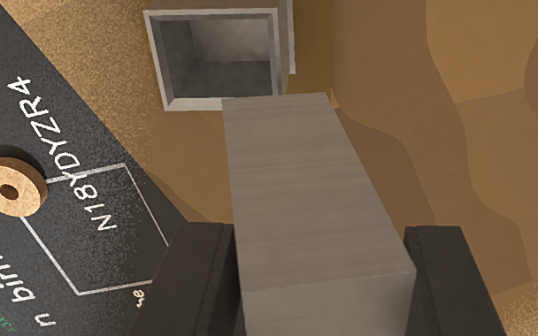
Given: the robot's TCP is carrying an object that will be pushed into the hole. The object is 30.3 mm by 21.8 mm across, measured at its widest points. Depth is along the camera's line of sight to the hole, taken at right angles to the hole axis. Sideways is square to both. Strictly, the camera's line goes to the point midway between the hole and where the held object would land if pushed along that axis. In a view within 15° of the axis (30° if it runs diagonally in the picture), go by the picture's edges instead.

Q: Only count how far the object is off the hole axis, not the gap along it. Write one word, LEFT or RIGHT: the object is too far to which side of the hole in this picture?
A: RIGHT
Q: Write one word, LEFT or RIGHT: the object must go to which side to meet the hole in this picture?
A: LEFT
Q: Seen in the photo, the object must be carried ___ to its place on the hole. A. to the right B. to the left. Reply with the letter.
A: B
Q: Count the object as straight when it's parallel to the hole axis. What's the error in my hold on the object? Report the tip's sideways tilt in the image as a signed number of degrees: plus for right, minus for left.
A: -10.8°
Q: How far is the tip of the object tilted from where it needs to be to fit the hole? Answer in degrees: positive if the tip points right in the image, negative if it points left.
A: -10.8°
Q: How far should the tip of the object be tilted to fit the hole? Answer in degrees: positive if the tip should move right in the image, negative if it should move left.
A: +10.8°
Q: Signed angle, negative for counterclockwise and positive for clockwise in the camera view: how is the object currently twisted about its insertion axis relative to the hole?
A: 1.6°
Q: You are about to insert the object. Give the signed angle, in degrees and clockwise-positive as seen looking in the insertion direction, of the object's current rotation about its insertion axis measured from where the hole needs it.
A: +1.6°
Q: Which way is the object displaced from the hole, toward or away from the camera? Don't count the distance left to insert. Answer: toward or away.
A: away
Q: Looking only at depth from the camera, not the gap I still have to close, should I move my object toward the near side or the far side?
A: Toward the near side.
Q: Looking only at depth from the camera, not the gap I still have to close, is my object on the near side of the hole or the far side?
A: It's on the far side.
